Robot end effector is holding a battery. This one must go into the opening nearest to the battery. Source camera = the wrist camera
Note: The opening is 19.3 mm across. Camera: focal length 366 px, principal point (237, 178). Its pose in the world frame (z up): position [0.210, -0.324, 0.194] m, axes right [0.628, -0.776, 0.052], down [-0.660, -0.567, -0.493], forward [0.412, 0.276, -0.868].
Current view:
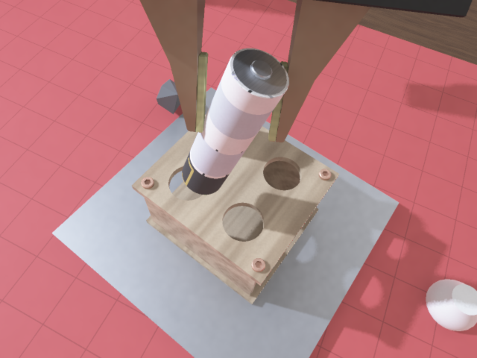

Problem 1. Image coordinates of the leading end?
(202, 175)
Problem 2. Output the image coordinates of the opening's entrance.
(188, 182)
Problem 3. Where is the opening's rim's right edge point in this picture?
(208, 180)
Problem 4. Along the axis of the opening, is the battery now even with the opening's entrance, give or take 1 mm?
No
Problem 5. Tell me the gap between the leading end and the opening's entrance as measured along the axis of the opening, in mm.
18.6 mm
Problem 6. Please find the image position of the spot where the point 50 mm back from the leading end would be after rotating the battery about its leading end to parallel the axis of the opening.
(197, 95)
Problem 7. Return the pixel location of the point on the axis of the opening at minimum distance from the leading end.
(186, 162)
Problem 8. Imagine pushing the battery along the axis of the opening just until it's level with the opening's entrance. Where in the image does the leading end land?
(203, 195)
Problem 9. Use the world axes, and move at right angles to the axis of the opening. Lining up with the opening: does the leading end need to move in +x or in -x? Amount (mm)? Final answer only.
+x, 0.5 mm
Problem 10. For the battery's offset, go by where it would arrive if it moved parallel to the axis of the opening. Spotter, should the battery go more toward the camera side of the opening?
No
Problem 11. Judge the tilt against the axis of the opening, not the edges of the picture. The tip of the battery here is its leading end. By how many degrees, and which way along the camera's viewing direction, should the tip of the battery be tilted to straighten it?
3° toward the camera
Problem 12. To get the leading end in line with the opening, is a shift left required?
Yes
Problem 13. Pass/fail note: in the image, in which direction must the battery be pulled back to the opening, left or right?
Left
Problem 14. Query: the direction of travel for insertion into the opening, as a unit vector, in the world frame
[0.00, 0.00, -1.00]
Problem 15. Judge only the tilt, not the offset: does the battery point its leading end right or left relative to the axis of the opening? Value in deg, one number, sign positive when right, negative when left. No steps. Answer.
-16
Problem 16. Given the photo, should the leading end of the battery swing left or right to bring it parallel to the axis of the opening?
Right
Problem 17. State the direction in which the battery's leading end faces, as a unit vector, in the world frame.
[-0.16, 0.23, -0.96]
